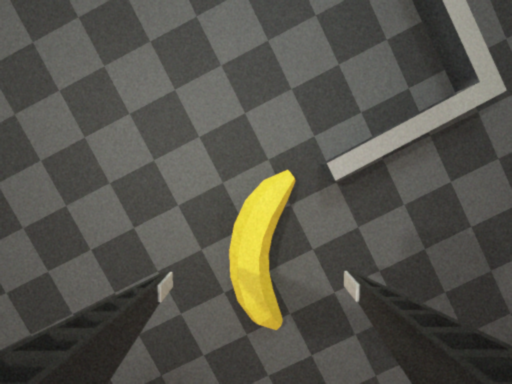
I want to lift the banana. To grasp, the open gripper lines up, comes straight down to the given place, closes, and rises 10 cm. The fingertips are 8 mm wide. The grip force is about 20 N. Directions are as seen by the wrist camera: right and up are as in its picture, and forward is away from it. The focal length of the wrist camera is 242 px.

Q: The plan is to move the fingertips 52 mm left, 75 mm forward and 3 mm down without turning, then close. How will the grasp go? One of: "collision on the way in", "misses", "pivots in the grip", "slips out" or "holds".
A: collision on the way in

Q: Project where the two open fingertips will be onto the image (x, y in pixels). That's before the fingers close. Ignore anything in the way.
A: (142, 251) and (250, 250)

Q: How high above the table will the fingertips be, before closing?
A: 15 mm
